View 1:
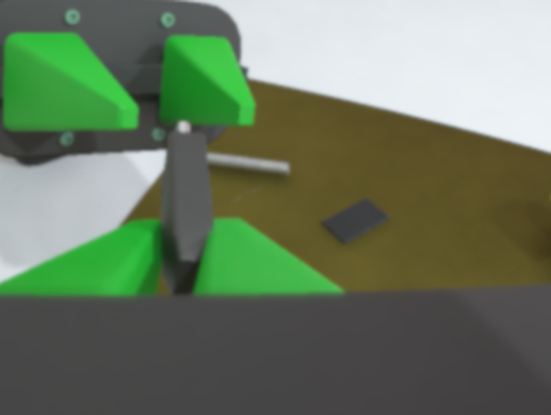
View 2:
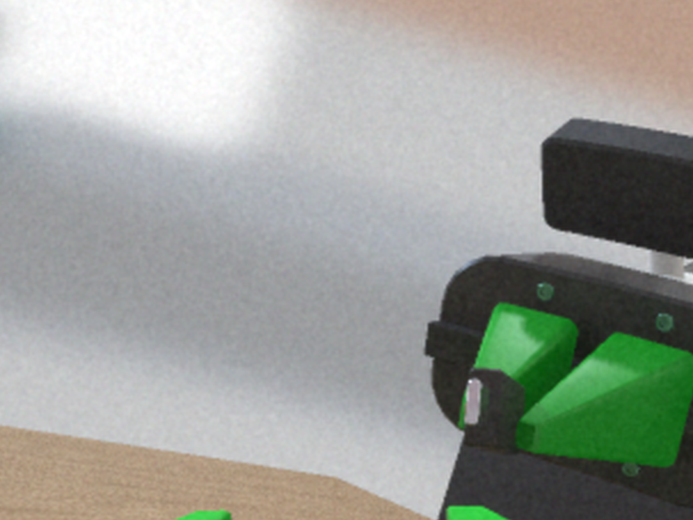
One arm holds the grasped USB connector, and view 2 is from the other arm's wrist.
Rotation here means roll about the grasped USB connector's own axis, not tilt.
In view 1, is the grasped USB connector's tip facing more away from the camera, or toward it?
away
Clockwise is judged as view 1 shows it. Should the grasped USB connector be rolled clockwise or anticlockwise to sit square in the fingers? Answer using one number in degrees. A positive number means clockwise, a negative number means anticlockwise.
-13
